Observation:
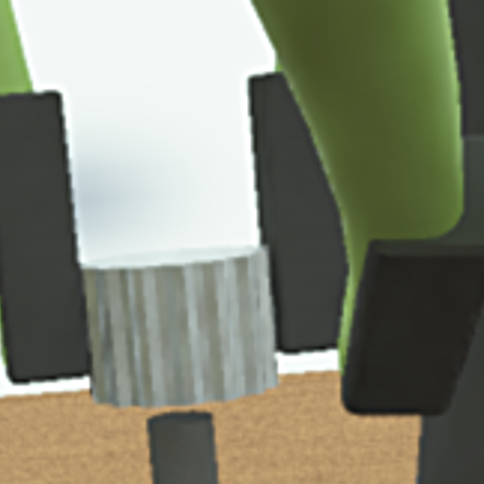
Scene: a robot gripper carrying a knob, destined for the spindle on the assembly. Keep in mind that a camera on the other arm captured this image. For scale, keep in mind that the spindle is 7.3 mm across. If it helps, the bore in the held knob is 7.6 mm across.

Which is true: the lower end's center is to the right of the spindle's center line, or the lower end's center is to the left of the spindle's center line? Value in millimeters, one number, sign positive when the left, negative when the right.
-0.9
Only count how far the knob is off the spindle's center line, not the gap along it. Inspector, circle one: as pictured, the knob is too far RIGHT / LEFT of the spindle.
Right
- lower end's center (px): (185, 390)
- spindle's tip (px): (179, 417)
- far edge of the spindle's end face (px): (179, 410)
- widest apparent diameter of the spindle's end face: 67 px
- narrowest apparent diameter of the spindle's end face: 14 px
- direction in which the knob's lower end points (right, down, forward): [0.08, 0.97, 0.21]
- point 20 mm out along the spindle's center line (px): (163, 232)
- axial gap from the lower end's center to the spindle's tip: 2.7 mm
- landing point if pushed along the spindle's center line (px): (187, 415)
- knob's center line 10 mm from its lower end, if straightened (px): (177, 298)
